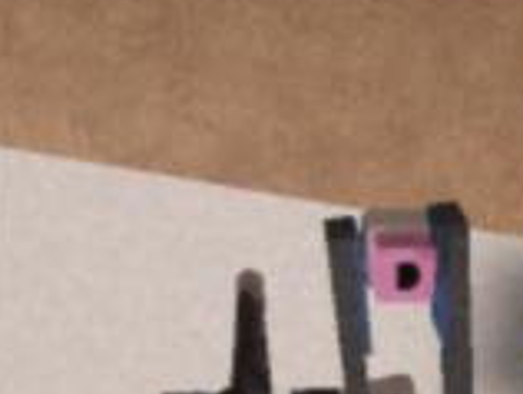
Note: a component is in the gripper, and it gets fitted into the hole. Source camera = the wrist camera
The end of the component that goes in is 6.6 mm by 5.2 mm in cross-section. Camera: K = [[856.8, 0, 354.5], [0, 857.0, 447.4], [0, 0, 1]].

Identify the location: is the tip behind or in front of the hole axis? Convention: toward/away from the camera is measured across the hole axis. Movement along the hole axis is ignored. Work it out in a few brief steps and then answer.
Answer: Tip at [249, 282], hole at [405, 276]
Gap along the axis ≈ 8.5 mm
Pushed straight in, it lands at [249, 266]
Its miss has a component of 40.5 px toward the viewer
Scale that way ≈ 4.11 px/mm
Offset = 40.5 / 4.11 = 9.9 mm
Final answer: in front
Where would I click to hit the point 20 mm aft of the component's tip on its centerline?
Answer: [250, 329]
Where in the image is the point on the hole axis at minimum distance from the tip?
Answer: [411, 291]
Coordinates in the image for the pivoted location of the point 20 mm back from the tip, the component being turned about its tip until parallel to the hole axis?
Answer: [250, 323]
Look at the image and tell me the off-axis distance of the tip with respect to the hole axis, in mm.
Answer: 35.8
